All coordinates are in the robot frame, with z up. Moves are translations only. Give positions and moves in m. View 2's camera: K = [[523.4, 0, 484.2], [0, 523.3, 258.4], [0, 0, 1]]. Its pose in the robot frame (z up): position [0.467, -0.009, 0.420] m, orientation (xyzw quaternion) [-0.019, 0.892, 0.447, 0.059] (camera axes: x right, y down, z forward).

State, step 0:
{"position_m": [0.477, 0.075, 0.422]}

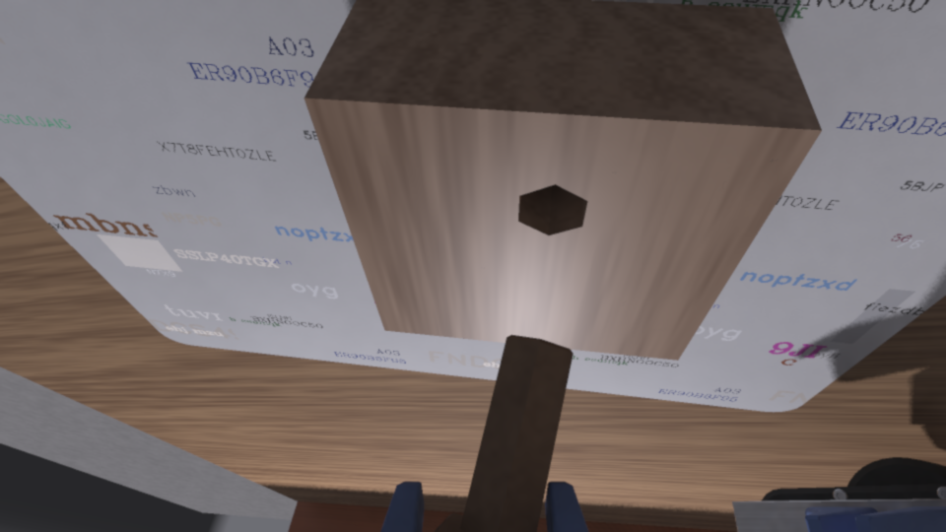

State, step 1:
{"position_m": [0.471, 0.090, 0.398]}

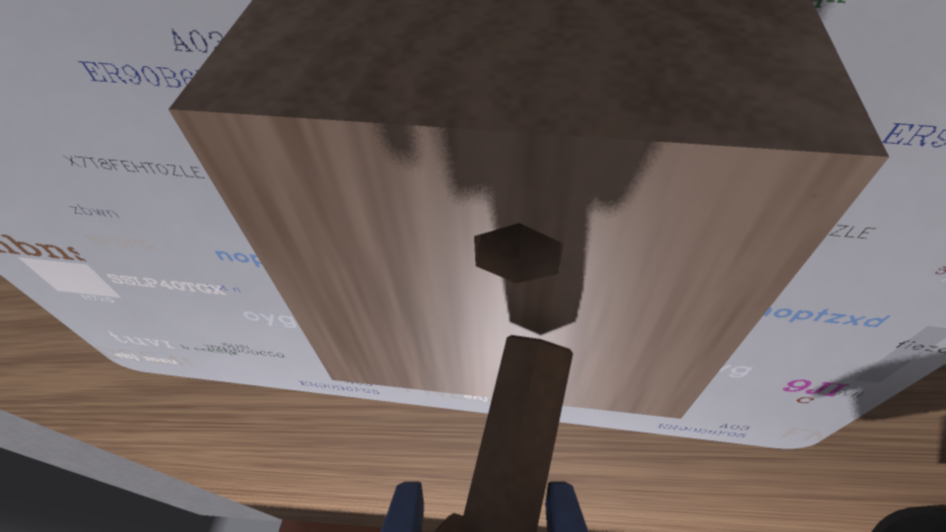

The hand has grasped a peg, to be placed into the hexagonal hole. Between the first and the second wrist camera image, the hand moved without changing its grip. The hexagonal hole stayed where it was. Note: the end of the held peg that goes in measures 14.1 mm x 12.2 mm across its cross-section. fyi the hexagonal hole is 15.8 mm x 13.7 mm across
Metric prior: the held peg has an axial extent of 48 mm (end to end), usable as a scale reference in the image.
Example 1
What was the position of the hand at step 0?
[0.477, 0.075, 0.422]
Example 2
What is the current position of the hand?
[0.471, 0.090, 0.398]
